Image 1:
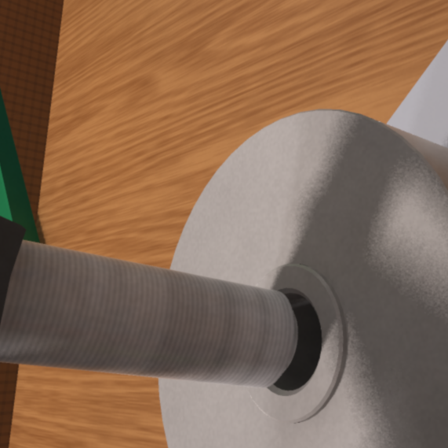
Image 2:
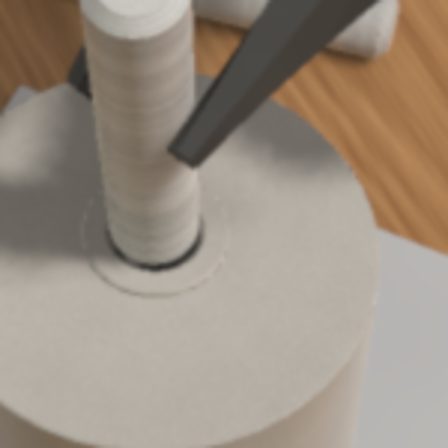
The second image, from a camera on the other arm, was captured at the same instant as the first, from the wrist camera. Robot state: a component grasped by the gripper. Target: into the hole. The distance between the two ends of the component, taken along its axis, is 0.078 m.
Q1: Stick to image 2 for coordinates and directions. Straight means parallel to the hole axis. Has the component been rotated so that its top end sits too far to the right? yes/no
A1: no
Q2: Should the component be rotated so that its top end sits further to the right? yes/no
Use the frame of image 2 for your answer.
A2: yes
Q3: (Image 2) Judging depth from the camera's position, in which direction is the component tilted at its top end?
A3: Toward the camera's position
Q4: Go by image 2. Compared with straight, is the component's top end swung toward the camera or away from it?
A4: The top end is swung toward the camera.
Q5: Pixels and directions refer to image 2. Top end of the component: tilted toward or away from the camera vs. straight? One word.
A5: toward
